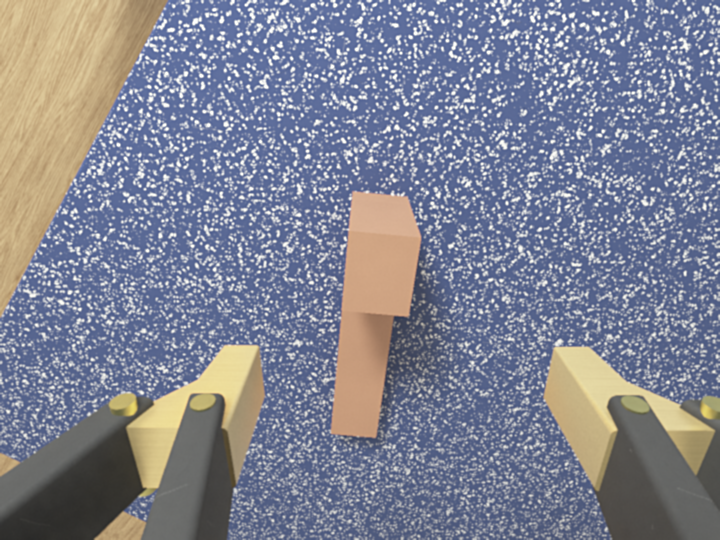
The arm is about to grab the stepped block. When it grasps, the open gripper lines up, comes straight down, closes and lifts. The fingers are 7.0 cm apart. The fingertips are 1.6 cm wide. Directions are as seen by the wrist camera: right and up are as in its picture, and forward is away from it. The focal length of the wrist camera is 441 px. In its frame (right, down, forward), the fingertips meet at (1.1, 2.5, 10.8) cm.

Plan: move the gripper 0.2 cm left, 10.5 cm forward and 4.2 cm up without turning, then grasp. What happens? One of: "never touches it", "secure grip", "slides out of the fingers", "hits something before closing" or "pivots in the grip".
secure grip

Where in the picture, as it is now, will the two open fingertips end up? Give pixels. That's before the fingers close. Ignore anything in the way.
(307, 234) and (452, 234)

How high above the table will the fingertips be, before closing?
4.2 cm

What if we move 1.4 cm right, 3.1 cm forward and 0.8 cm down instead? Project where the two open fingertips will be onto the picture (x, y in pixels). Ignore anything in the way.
(329, 375) and (551, 376)

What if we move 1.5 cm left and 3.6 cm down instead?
(201, 519) and (487, 521)

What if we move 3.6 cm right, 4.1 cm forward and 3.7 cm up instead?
(394, 235) and (602, 235)

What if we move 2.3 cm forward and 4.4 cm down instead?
(279, 504) and (515, 506)
